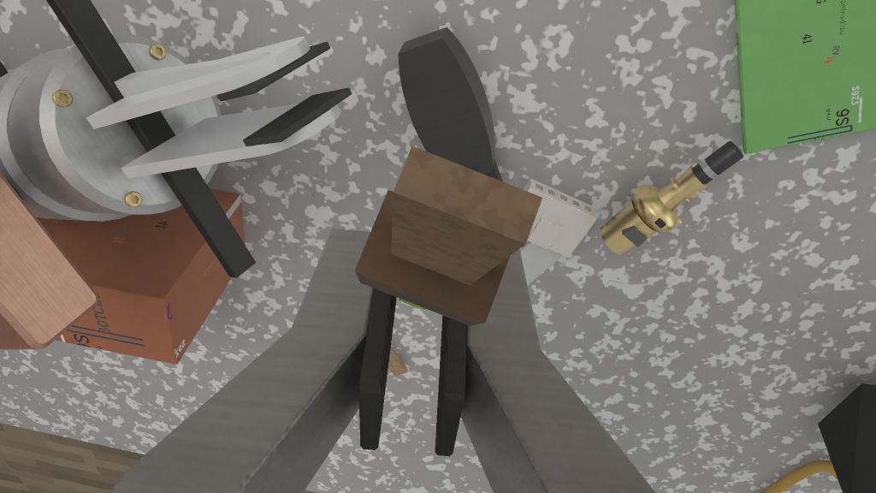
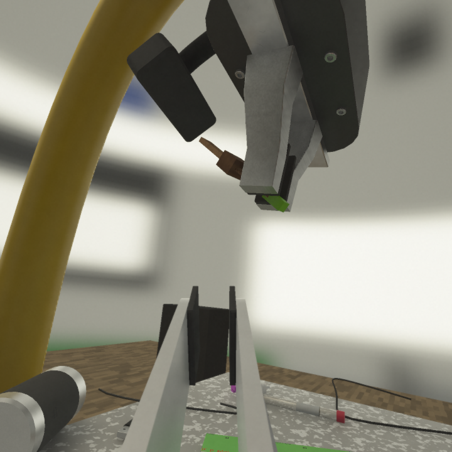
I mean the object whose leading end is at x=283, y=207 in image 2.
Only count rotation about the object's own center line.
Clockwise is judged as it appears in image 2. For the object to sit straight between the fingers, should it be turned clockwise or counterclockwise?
clockwise
